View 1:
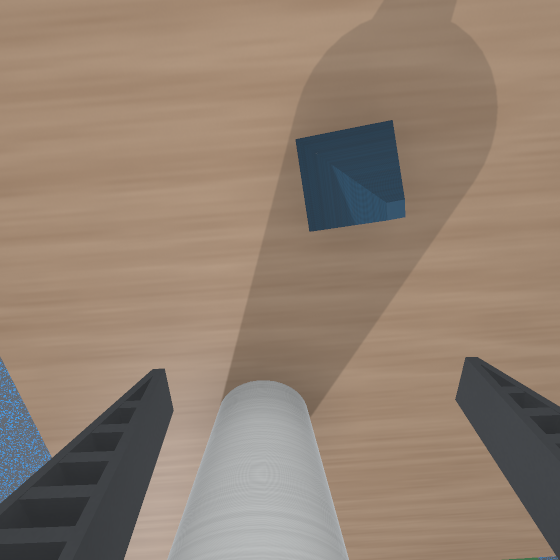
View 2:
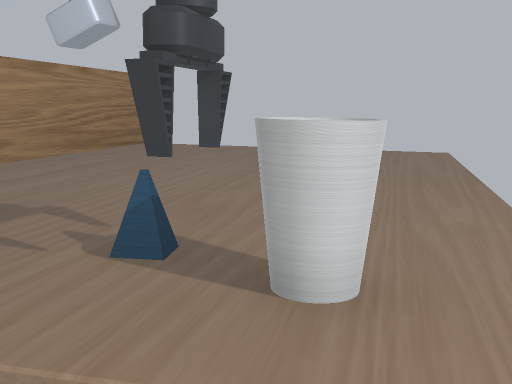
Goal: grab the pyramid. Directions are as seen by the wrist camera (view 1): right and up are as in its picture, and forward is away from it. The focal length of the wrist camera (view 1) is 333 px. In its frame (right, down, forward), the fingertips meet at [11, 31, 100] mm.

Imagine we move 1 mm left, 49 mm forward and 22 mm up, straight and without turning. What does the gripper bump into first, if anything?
Nothing

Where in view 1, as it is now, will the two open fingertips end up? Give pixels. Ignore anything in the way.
[203, 304] and [398, 297]

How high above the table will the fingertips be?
32 mm

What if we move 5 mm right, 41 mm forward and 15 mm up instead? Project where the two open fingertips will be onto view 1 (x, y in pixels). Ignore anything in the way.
[213, 322] and [419, 315]
